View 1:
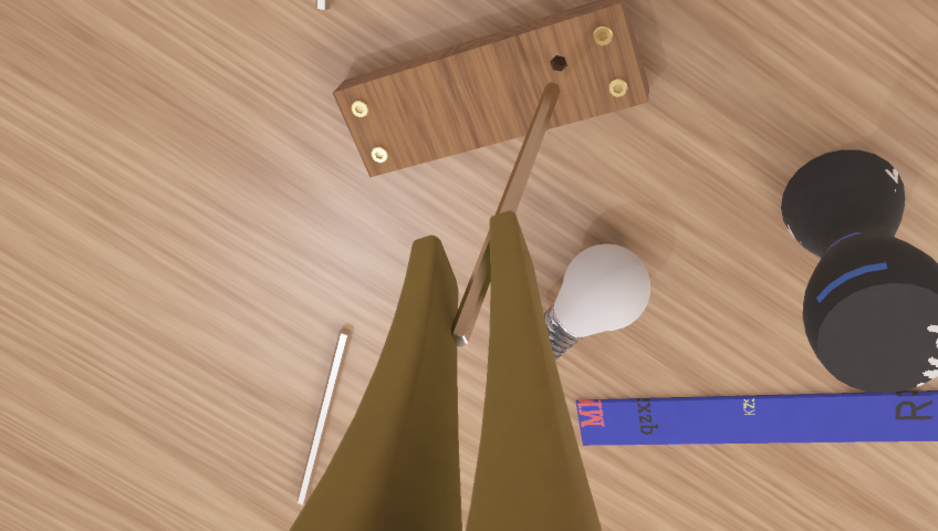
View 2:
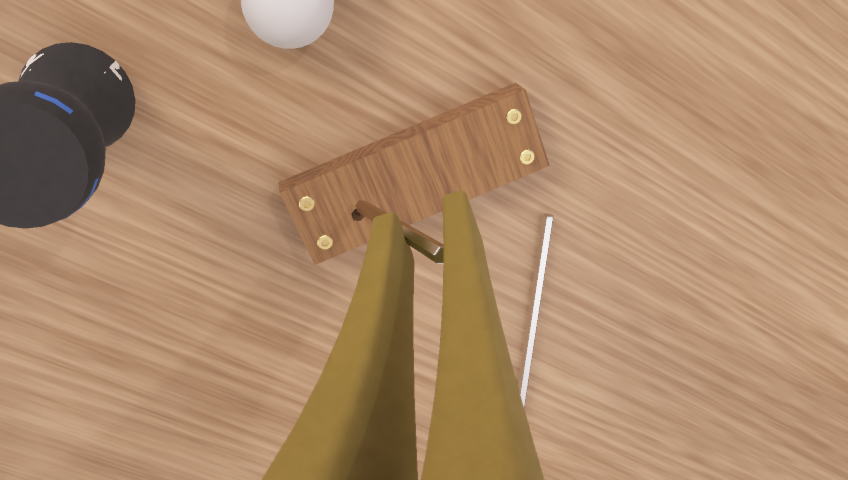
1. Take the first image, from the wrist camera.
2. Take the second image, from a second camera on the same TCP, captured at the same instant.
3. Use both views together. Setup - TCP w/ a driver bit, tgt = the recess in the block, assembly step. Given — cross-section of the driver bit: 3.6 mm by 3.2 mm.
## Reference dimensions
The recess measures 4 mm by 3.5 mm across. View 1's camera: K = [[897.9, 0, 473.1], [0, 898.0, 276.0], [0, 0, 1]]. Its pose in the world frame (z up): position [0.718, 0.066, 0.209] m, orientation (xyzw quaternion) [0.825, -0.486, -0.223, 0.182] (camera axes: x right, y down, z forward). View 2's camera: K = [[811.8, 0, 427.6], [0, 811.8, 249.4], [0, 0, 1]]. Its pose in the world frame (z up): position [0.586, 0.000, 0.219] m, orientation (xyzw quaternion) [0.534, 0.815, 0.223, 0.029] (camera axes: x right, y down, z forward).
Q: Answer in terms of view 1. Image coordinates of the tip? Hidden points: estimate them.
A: [553, 88]
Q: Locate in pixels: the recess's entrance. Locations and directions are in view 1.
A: [558, 63]
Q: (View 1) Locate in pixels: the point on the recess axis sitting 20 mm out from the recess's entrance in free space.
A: [547, 93]
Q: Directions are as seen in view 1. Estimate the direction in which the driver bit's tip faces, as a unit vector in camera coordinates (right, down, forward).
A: [0.27, -0.69, 0.67]
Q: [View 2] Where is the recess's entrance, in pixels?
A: [358, 214]
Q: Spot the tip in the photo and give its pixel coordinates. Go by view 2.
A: [361, 206]
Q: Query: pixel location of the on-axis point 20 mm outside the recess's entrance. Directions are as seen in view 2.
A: [367, 242]
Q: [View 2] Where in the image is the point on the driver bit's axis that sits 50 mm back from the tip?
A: [406, 233]
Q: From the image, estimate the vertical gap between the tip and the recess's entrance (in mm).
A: 4.7 mm
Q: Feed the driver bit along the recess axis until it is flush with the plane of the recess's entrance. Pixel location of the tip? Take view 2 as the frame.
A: [359, 200]
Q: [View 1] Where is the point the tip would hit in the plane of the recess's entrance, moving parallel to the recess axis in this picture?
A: [555, 81]
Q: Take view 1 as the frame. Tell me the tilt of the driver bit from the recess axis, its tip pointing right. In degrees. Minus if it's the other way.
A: 1
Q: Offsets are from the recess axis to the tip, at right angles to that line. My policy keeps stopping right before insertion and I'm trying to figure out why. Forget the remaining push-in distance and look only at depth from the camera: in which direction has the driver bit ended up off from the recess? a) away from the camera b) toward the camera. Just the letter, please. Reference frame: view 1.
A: a
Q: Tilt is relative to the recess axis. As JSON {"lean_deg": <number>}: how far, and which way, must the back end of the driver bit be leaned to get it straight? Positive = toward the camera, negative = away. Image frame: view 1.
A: {"lean_deg": 14}
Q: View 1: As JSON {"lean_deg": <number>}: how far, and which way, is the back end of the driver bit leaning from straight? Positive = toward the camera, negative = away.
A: {"lean_deg": -14}
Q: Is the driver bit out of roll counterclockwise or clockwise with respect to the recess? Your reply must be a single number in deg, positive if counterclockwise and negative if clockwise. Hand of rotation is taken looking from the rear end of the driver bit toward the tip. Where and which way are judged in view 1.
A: -1
